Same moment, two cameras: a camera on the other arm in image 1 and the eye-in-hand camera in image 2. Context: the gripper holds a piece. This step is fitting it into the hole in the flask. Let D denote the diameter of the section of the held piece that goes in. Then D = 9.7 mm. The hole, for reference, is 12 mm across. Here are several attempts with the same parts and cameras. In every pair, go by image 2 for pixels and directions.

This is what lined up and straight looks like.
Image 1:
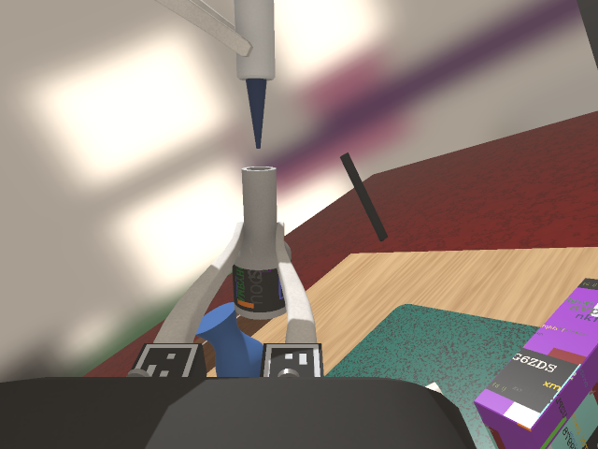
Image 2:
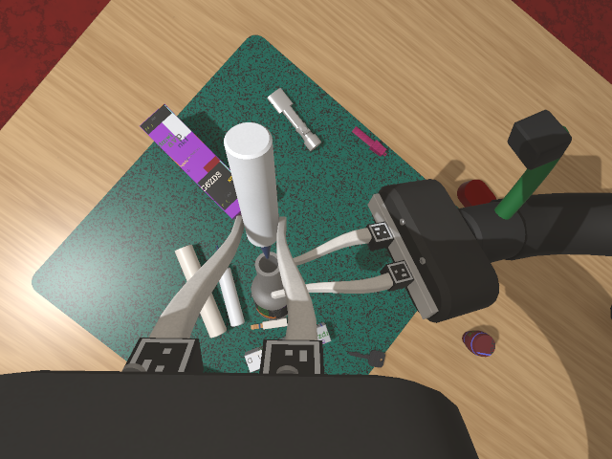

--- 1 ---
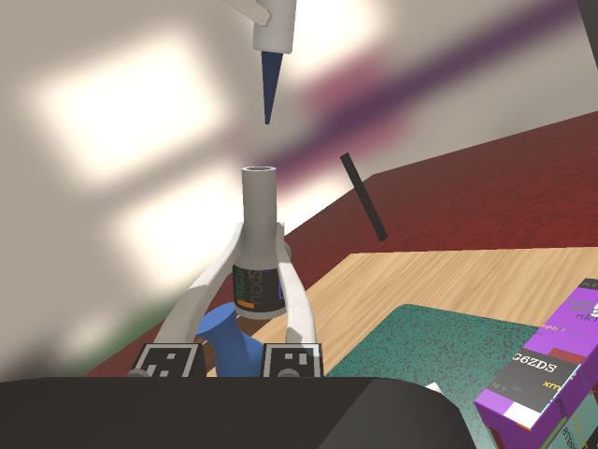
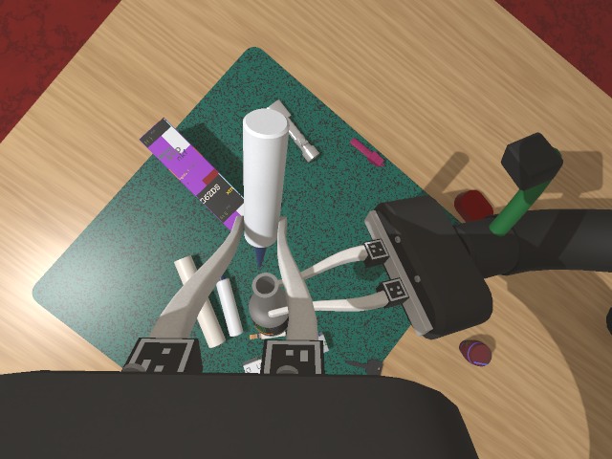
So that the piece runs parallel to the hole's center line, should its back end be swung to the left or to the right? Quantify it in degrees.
left, 8°

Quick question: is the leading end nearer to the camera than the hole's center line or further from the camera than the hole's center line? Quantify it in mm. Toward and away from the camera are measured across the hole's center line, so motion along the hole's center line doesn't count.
further, 4 mm
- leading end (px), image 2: [259, 266]
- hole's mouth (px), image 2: [265, 285]
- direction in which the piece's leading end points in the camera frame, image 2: [-0.12, 0.60, 0.79]
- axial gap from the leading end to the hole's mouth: 21 mm

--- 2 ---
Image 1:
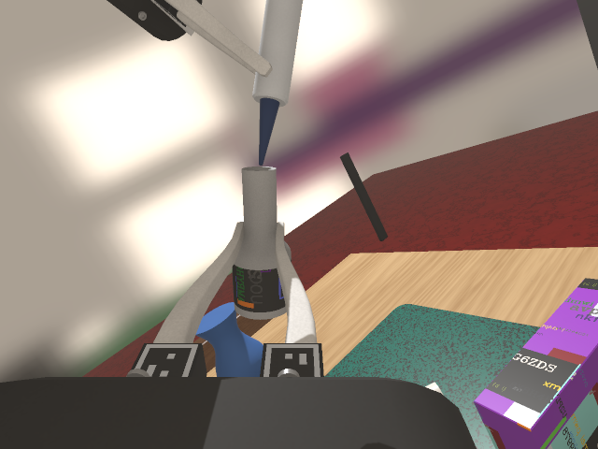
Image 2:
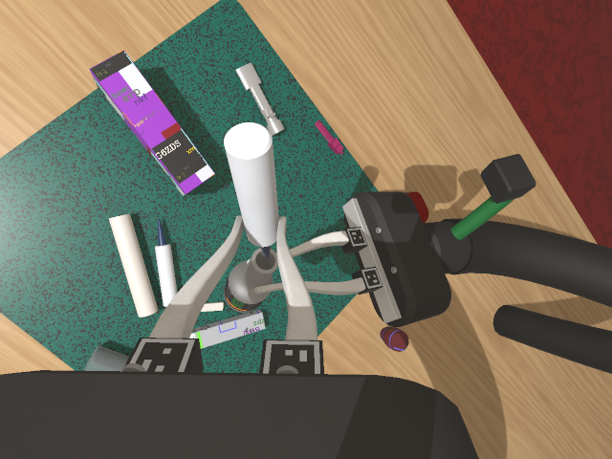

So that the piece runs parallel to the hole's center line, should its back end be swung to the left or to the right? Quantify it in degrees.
right, 17°

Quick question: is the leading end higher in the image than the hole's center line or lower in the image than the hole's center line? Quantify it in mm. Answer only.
higher, 1 mm
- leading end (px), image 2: [267, 257]
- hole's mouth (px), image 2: [265, 260]
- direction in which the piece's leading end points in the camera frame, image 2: [-0.02, 0.48, 0.88]
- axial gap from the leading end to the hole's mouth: 2 mm

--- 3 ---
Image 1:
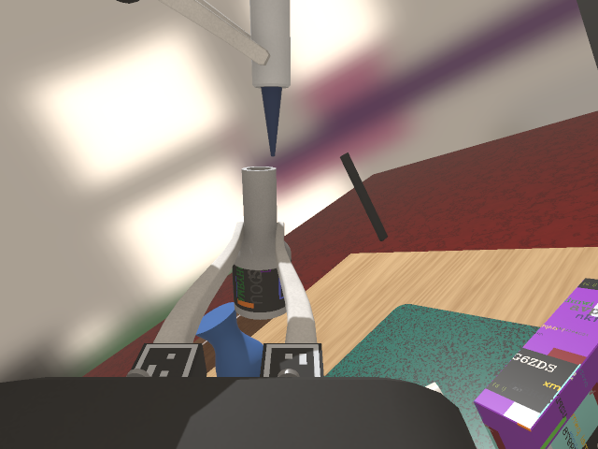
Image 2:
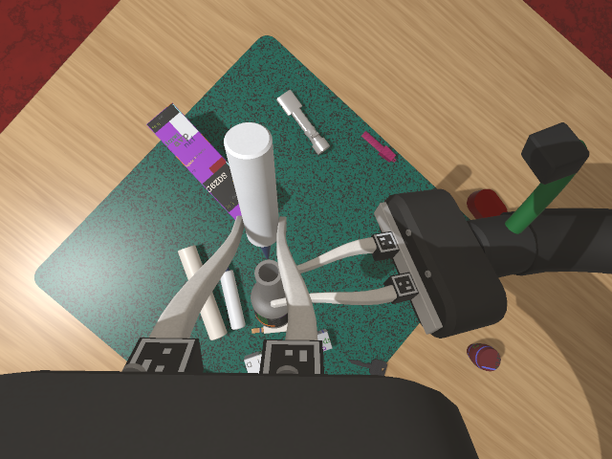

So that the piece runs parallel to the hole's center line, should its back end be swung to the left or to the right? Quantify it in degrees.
0°

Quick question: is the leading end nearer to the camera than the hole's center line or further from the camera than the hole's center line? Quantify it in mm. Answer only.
further, 7 mm
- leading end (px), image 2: [267, 257]
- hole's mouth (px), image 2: [268, 272]
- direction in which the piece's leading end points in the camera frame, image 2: [-0.02, 0.48, 0.88]
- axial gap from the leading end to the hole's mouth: 6 mm
